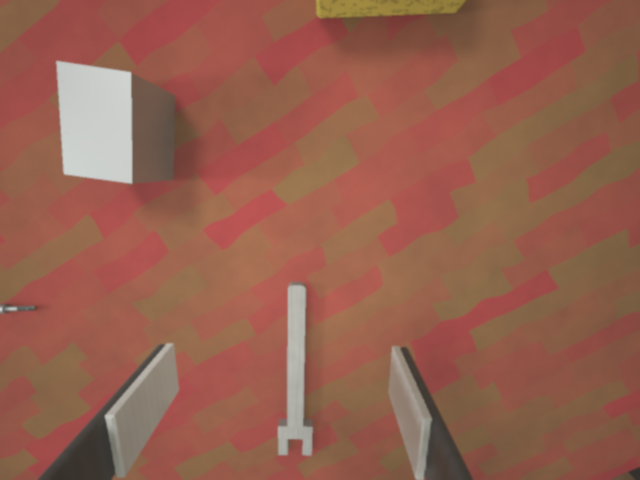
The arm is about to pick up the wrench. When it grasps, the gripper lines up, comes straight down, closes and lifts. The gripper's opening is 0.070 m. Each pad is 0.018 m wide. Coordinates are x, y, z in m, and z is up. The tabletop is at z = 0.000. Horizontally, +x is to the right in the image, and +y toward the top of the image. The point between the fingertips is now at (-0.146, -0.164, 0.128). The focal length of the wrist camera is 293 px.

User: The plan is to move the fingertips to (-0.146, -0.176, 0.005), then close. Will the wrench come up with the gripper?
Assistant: No.

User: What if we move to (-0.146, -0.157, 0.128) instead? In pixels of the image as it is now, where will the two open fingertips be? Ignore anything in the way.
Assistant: (174, 349) and (391, 351)

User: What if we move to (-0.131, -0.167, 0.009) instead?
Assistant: (273, 263) and (370, 264)
